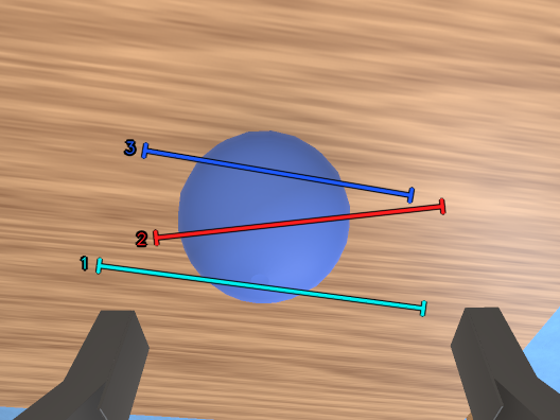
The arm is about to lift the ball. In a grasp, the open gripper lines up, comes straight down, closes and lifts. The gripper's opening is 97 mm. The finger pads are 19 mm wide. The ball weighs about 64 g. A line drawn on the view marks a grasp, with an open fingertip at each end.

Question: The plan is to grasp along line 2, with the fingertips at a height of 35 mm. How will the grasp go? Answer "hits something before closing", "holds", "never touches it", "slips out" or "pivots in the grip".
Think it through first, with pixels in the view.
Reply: Open fingertips: (156, 237) and (442, 206)
Way in: clear.
The fingers overlap it by 24 mm from their tips.
Width at the pads: 56 mm
Once gripped, the pads press on it about 10° from head-on.
Weight: about 64 g
Center of mass: (265, 217), 2 mm horizontally from the middle of where it's gripped
The pads can hold that.
Answer: holds
